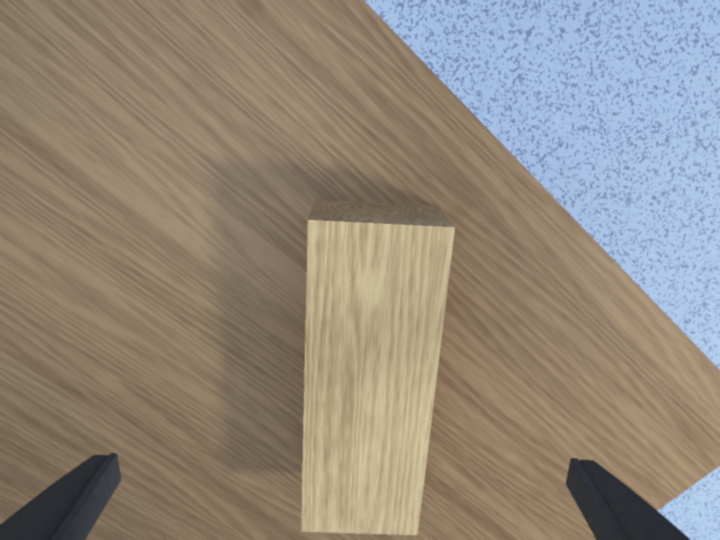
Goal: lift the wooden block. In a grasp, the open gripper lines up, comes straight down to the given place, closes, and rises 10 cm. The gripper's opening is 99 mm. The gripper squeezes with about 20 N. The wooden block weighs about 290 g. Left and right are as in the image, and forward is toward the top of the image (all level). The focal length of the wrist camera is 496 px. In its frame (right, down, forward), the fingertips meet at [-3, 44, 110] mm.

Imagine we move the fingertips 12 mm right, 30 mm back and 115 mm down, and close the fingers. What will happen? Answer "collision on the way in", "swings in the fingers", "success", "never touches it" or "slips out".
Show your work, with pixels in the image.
Open fingertips: [268, 341] and [483, 345]
Their height above the table: 46 mm
Way in: clear.
Between the pads: nothing. They close 2 mm short of it.
Answer: never touches it

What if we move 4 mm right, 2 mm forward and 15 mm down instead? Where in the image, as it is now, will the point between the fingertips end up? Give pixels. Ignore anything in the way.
[361, 416]

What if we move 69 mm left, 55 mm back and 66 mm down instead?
[170, 465]
